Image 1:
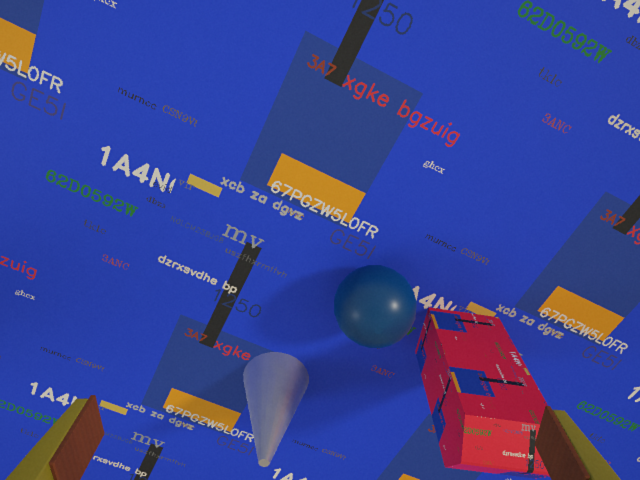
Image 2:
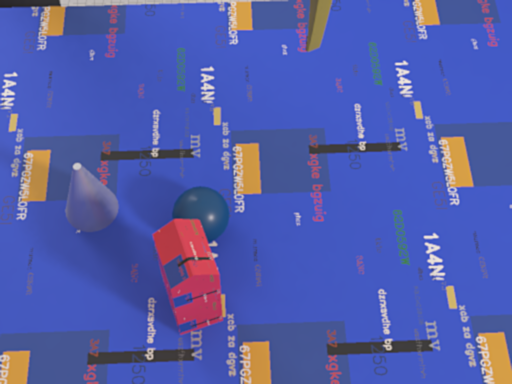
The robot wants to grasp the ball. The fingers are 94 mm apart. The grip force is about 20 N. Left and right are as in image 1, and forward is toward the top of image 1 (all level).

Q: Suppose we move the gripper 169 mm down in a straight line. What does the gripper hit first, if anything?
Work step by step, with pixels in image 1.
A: Path of the gripper's tip: (319, 419) to (324, 176)
Height above the table: 236 mm to 67 mm
Nothing is in the way.
Answer: Nothing
